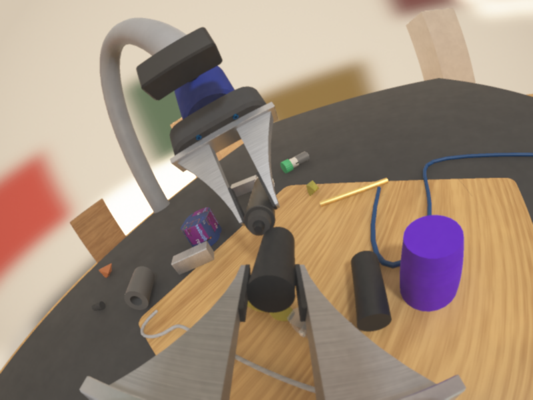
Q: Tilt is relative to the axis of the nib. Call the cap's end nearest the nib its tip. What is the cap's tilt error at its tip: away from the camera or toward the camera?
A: The tip is off by 3° away from the camera.
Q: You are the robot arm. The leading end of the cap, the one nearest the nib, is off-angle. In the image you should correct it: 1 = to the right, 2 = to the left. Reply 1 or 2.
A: 2
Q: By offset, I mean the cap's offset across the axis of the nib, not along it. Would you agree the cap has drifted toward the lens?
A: No
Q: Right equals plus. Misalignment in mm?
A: 12.4 mm
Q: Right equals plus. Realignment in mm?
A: -12.4 mm
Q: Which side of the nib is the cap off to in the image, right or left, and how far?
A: Right, 12.4 mm
